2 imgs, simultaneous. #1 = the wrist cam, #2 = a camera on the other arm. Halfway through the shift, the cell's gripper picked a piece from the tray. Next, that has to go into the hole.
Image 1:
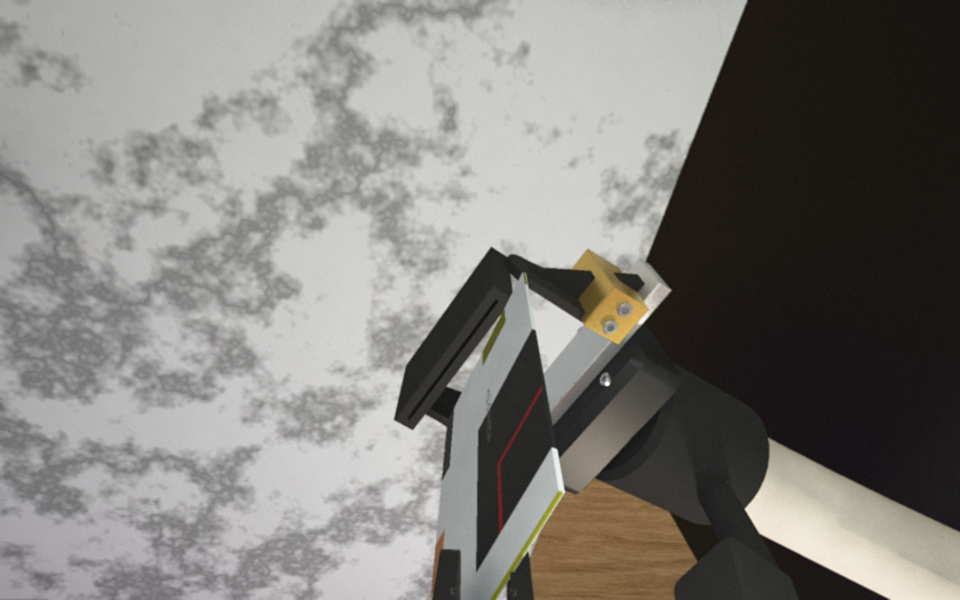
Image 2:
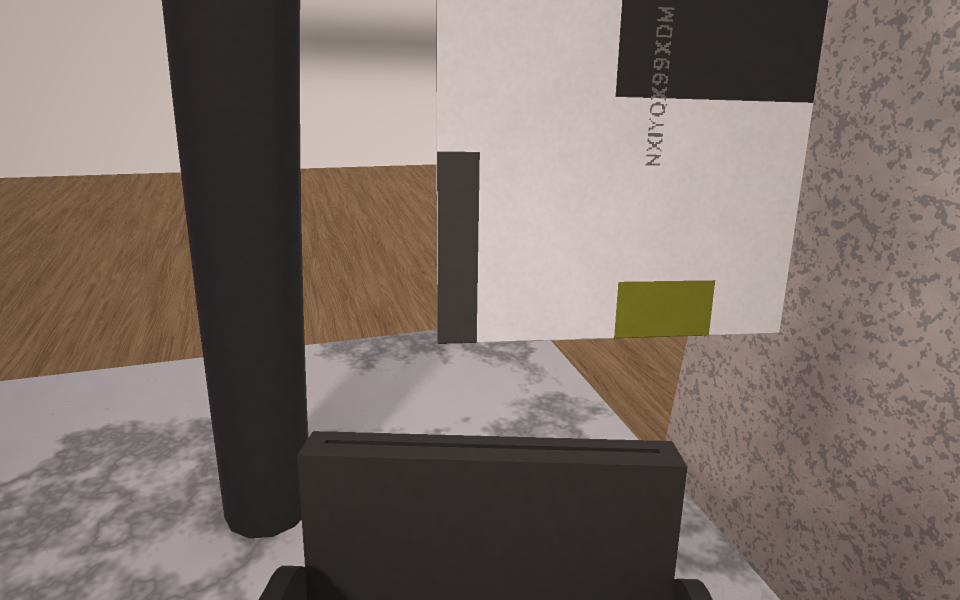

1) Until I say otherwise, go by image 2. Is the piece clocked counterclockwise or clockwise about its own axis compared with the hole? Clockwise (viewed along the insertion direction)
counterclockwise
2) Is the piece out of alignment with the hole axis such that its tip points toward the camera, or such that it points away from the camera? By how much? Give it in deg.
0 degrees
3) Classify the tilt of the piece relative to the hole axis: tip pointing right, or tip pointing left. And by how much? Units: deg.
0 degrees
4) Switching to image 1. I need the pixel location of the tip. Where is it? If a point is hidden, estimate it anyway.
[484, 351]
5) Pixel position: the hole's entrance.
[450, 362]
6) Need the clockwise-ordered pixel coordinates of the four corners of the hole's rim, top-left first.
[493, 301], [496, 303], [411, 418], [408, 416]
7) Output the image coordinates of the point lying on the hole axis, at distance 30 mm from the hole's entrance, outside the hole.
[445, 415]
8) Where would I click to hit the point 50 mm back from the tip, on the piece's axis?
[484, 464]
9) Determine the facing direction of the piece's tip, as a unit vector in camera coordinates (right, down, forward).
[0.01, -0.41, 0.91]
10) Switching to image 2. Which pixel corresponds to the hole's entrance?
[491, 446]
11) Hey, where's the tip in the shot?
[614, 337]
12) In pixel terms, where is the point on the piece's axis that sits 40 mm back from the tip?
[636, 56]
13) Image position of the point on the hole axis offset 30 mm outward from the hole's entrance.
[495, 264]
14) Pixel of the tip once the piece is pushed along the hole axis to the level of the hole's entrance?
[605, 451]
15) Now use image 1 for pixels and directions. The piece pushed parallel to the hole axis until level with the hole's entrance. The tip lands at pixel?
[483, 322]
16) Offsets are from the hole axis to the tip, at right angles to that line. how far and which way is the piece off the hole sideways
10 mm right
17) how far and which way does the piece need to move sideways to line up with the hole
10 mm left
